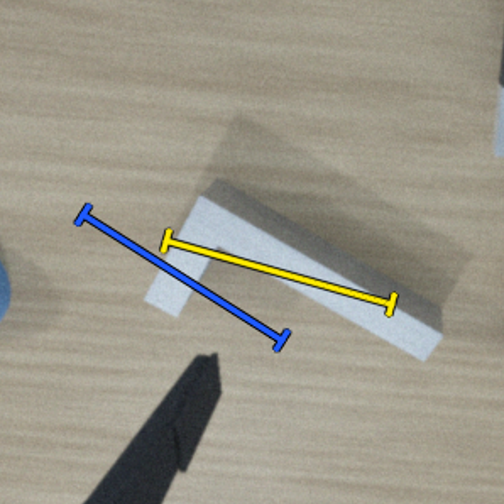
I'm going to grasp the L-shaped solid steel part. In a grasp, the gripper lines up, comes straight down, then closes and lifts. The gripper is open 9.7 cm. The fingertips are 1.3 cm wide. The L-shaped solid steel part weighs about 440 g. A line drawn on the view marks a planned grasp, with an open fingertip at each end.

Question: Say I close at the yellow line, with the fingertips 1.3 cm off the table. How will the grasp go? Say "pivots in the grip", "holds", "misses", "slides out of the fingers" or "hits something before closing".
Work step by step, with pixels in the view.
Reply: Open fingertips: [166, 240] and [391, 304]
Way in: a finger hits the L-shaped solid steel part at [394, 307].
Answer: hits something before closing
